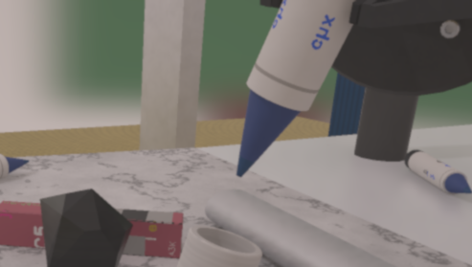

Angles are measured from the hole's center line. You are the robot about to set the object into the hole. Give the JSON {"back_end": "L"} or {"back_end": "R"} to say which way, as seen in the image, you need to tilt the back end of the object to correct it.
{"back_end": "L"}

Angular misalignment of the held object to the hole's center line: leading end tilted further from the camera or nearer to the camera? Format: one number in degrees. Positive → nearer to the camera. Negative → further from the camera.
-12.9

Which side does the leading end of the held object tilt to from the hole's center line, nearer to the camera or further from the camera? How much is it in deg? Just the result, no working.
further, 12.9 deg
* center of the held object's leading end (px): (239, 175)
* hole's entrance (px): (226, 239)
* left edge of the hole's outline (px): (196, 229)
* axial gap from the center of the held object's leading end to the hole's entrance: 18.7 mm
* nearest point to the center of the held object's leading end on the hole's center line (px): (248, 178)
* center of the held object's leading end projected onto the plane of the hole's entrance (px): (217, 236)
